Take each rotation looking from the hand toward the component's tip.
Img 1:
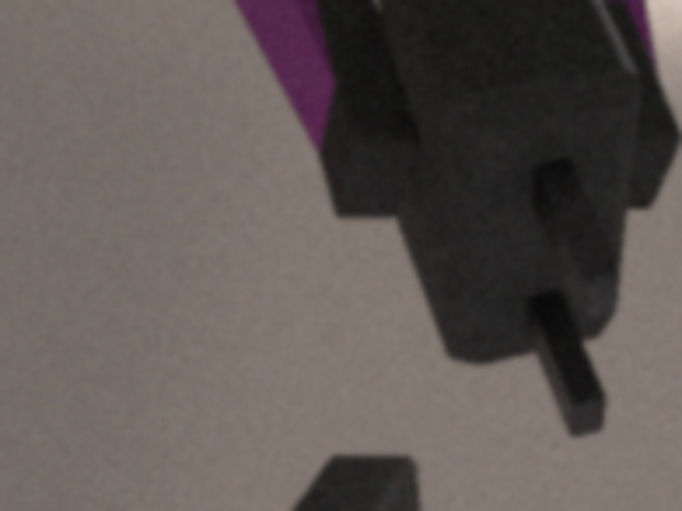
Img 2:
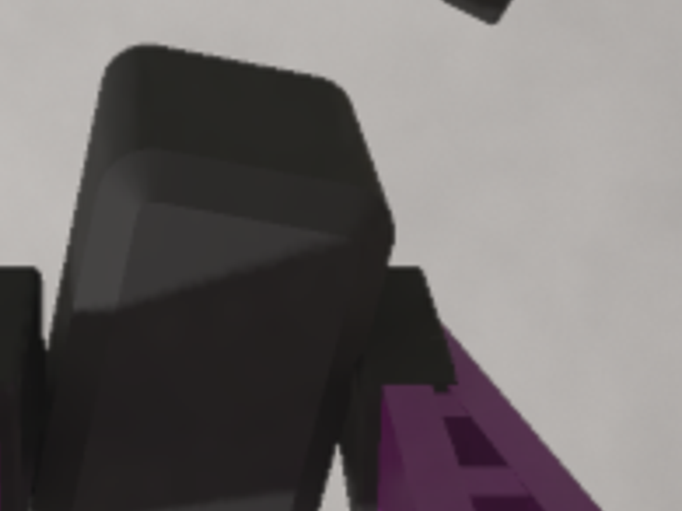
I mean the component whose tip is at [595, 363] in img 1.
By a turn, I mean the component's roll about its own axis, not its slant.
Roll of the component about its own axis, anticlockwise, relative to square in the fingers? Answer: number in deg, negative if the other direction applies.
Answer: -12
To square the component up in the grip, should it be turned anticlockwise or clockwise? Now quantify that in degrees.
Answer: Anticlockwise, 12 deg
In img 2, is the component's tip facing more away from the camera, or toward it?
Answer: Away
